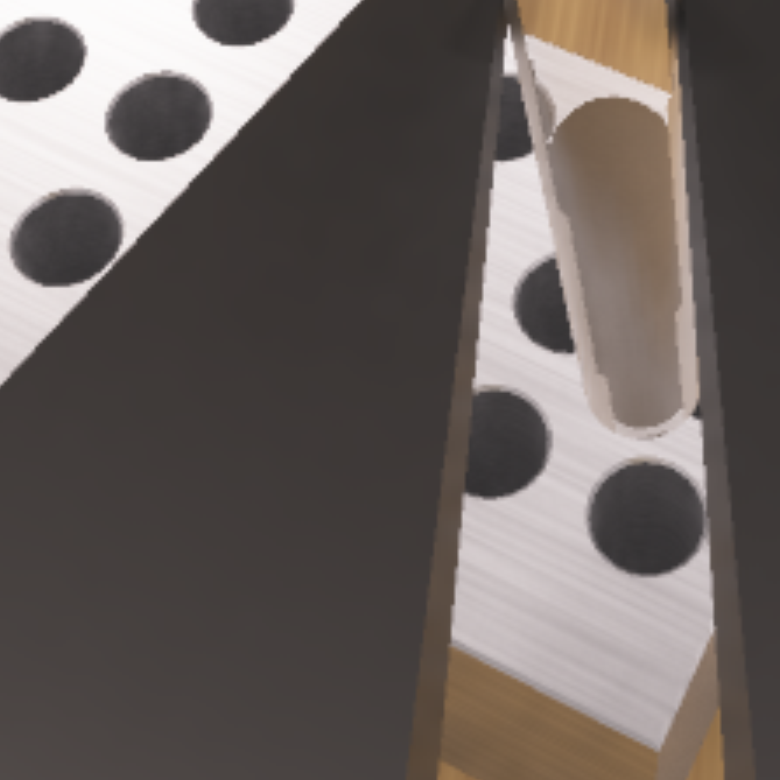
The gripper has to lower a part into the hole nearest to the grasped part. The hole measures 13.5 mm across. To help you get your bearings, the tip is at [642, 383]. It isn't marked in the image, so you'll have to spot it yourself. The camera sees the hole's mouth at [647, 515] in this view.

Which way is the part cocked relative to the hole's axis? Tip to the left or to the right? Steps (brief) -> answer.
Tip at [642, 383]
50 mm back along its center line: [616, 185]
If it were straight, that would be at [658, 118]
The difference has a component of 37.3 px to the left
At about 11.67 px/mm, that's 37.3 / 11.67 = 3.2 mm
Its tail end leans asin(3.2 / 50) = 4° that way, so its tip points to the right
=> right

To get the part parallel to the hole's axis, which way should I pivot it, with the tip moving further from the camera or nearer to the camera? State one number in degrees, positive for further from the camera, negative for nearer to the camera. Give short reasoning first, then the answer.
If it were straight, the part would be seen about 26° from end-on
It's seen about 19° from end-on
Its tail end leans 26 - 19 = 7° nearer to the camera, so its tip points further from the camera
=> -7

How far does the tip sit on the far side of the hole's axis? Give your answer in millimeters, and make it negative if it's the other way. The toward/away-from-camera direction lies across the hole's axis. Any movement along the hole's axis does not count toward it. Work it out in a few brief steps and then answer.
Tip at [642, 383], hole at [647, 515]
Gap along the axis ≈ 34.4 mm
Pushed straight in, it lands at [635, 517]
Its miss has a component of 3.3 px nearer to the camera
Scale that way ≈ 8.3 px/mm
Offset = 3.3 / 8.3 = 0.4 mm
=> -0.4
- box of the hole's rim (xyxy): [590, 460, 704, 572]
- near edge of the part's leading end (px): [639, 436]
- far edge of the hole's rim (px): [650, 460]
